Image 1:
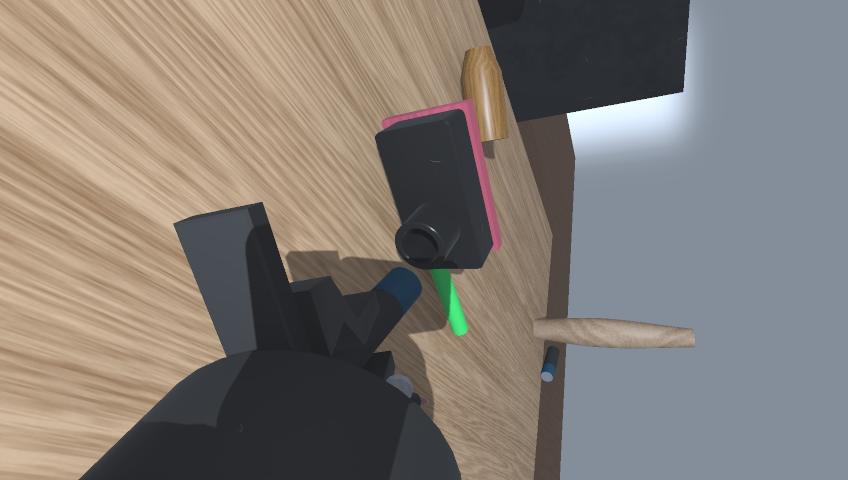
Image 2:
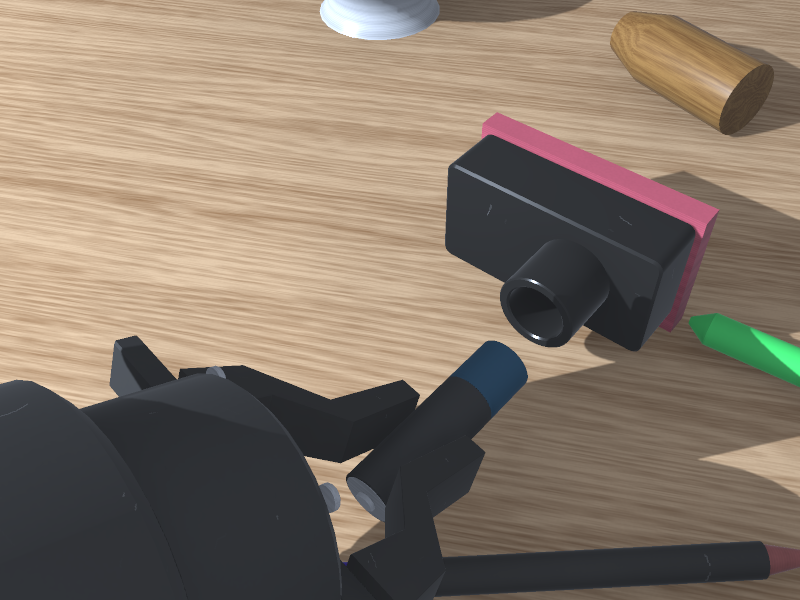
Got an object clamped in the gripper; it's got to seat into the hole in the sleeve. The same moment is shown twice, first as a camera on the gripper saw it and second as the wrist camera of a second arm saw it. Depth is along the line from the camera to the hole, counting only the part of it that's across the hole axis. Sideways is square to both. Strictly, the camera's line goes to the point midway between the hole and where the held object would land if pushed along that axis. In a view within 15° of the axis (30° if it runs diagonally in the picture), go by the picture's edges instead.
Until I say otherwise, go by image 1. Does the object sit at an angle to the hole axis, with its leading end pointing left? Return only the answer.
No
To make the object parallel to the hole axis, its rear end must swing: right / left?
Right
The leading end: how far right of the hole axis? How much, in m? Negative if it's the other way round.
+0.004
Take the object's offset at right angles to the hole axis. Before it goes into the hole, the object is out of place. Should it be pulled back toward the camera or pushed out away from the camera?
Pulled back
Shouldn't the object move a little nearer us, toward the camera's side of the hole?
Yes
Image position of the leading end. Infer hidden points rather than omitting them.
(405, 283)
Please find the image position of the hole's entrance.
(419, 247)
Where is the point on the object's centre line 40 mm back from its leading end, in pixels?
(340, 355)
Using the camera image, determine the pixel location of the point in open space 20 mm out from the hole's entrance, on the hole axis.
(397, 274)
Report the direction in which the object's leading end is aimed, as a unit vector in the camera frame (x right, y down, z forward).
[0.44, -0.45, 0.78]
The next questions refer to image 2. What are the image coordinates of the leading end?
(505, 362)
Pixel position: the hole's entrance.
(534, 314)
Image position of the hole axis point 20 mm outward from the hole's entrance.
(490, 359)
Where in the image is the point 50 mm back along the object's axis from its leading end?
(367, 499)
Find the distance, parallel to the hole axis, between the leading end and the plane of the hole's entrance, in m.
0.020 m
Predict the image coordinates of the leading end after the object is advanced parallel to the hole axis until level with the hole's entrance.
(548, 316)
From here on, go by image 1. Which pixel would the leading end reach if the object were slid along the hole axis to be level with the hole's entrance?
(425, 255)
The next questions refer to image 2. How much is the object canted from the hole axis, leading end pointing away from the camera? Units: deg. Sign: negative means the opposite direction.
-3.6
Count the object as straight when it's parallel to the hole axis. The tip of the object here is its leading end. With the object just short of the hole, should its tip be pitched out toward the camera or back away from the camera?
Back away from the camera
